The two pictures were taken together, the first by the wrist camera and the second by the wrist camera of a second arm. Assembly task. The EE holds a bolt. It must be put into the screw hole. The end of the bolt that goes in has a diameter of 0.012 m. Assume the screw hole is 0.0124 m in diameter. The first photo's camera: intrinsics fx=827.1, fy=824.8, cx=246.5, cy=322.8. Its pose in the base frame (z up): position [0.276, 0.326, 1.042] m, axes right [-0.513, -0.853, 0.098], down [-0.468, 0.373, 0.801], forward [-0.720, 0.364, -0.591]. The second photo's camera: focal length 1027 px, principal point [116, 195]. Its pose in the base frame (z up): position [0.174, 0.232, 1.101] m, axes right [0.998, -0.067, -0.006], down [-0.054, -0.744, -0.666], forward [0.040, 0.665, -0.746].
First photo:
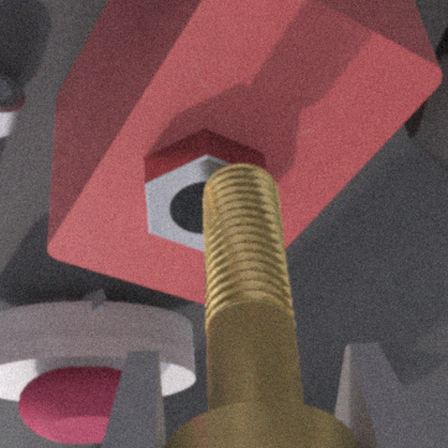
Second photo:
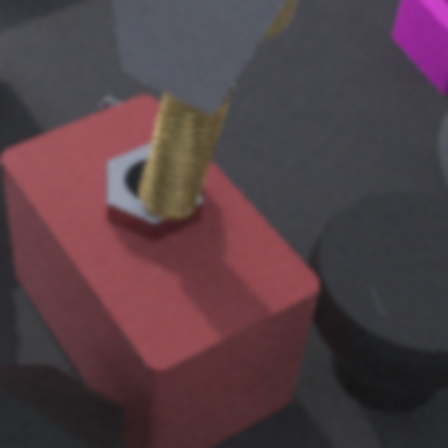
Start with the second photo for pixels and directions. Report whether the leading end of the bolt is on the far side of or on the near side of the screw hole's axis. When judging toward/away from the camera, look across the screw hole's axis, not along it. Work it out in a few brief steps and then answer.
The second photo: tip at [168, 197], screw hole at [153, 179]
The first photo: tip at [240, 192], screw hole at [207, 208]
Let g be the gap along the axis, d the offset away from the second photo's camera, and s the offset to the right in the second photo
s ≈ 3.1 mm
In the second photo it looks -3.5 mm out along the axis: 0.68 g + 0.74 d - 0.01 s = -3.5
In the first photo it looks 5.5 mm across the axis (right is positive): -0.93 d - 0.38 s = 5.5
Solving: g = 2.7 mm, d = -7.2 mm
Final answer: Near side
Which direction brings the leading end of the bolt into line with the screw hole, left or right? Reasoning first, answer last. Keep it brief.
Tip at [168, 197], screw hole at [153, 179]
Gap along the axis ≈ 2.6 mm
Pushed straight in, it lands at [167, 206]
Its miss has a component of 15.1 px right
Scale that way ≈ 4.92 px/mm
Offset = 15.1 / 4.92 = 3.1 mm
Final answer: Left
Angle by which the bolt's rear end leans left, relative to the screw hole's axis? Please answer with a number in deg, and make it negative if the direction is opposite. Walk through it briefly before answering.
Tip at [168, 197]
20 mm back along its center line: [187, 128]
If it were straight, that would be at [171, 126]
The difference has a component of 15.9 px right
At about 5.42 px/mm, that's 15.9 / 5.42 = 2.9 mm
Its rear end leans asin(2.9 / 20) = 8° that way, so its tip points left
Final answer: -8
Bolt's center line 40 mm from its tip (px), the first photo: [254, 388]
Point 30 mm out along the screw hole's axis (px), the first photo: [221, 359]
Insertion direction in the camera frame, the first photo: [-0.10, -0.80, 0.59]
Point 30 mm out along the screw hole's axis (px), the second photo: [157, 70]
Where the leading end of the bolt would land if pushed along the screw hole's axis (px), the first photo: [239, 180]
